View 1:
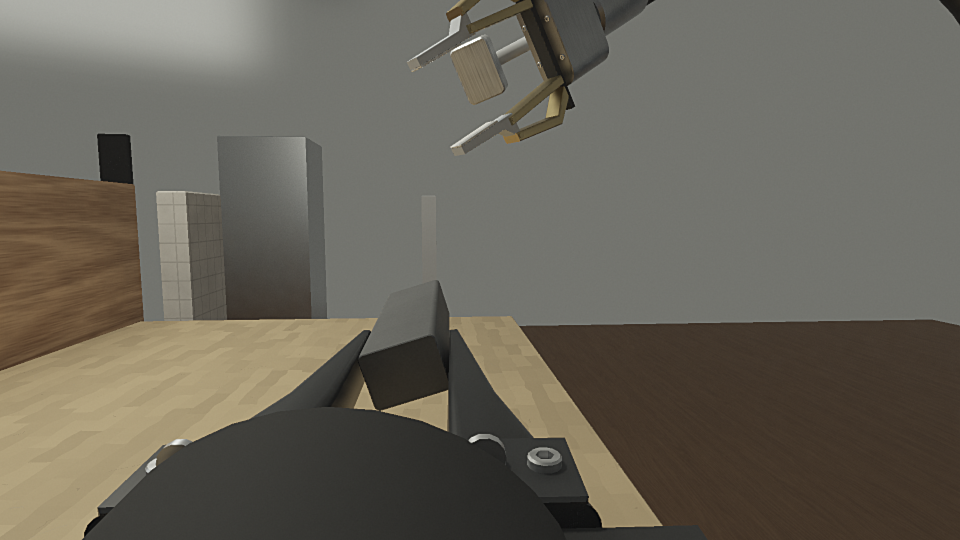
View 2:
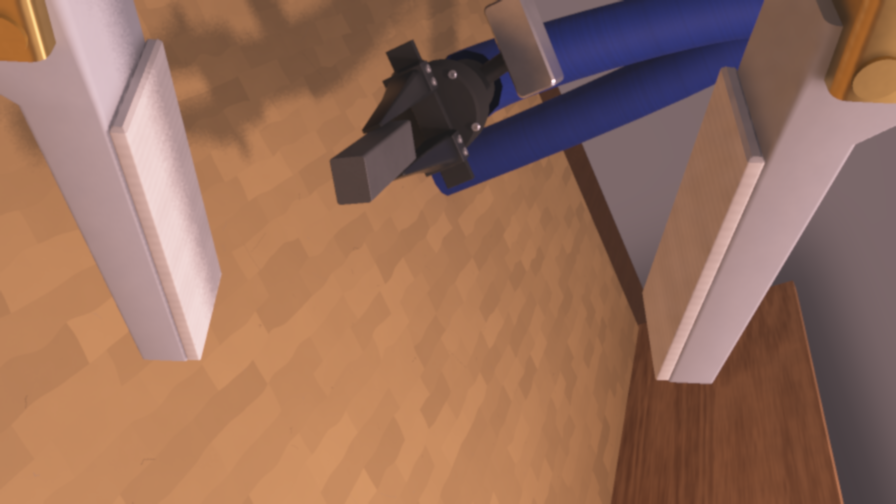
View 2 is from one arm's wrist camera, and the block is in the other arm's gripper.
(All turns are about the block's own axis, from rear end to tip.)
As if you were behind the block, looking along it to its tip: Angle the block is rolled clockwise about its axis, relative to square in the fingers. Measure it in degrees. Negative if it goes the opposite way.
-16.9
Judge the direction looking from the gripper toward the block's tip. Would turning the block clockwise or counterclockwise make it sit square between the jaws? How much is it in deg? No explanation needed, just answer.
16.9 deg clockwise
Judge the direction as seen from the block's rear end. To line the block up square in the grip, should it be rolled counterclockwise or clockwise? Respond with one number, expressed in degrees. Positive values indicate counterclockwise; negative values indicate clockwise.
-16.9
